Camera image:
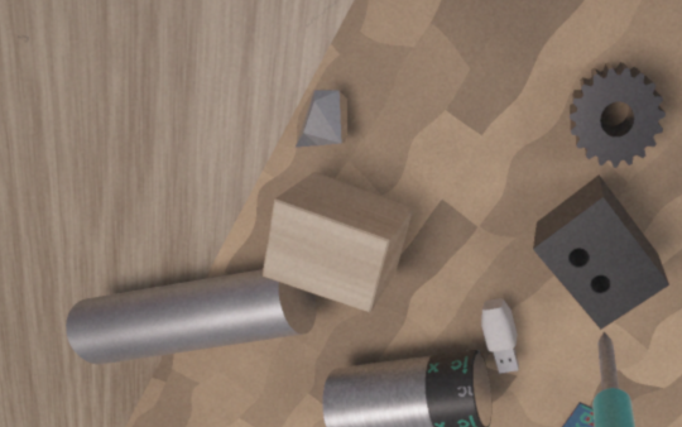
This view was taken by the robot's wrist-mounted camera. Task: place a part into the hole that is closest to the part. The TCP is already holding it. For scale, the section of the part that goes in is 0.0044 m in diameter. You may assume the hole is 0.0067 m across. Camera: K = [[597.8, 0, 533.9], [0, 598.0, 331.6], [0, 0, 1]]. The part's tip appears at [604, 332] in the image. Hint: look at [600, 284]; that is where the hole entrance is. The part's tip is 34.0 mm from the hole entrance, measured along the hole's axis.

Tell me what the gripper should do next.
It's lined up and straight, so push it straight in.
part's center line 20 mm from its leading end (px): [608, 369]
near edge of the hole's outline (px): [599, 275]
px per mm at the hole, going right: 2.9
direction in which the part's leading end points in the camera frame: [0.05, -0.49, 0.87]
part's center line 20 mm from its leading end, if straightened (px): [608, 369]
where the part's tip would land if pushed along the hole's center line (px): [598, 284]
